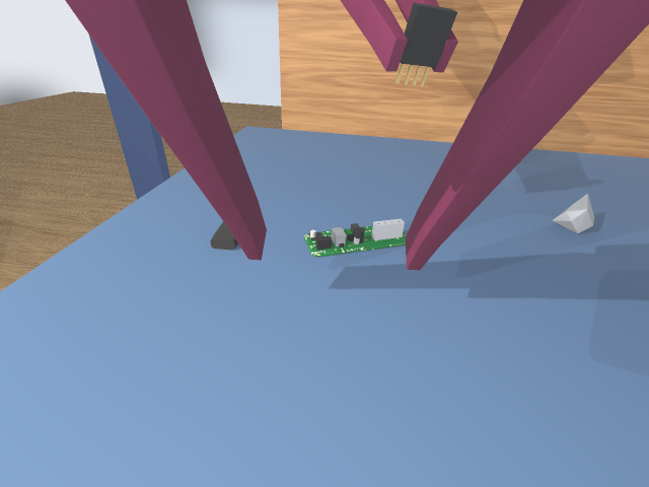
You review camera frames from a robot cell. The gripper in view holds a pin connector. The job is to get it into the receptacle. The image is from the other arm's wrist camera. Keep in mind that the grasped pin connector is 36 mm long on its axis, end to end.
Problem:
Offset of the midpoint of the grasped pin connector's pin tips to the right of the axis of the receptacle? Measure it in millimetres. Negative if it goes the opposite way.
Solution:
-1

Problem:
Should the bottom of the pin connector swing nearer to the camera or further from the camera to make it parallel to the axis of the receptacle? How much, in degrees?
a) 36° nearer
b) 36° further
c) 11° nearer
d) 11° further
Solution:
c

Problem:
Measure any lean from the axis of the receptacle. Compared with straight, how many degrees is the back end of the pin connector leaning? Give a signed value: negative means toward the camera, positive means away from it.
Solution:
-11°

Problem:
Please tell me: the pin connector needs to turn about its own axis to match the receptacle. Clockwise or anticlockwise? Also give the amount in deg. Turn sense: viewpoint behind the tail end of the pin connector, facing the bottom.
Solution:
anticlockwise, 2°

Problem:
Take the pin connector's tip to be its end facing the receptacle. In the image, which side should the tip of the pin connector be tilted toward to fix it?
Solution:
Right

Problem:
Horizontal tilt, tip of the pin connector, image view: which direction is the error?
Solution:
Left

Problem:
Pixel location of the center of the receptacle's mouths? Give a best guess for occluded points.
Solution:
(389, 222)

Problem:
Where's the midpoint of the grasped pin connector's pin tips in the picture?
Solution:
(409, 84)

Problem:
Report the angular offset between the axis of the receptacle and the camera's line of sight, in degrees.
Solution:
62°

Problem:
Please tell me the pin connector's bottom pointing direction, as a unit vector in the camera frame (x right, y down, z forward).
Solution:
[-0.17, 0.68, 0.71]

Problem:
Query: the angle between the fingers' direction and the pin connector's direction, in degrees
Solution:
78°

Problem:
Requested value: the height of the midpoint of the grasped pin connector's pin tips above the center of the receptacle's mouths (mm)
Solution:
87 mm

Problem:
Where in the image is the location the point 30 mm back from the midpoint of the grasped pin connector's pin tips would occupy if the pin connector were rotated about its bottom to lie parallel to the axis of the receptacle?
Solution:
(419, 19)

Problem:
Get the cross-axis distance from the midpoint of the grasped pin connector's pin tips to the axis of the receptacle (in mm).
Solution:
1 mm
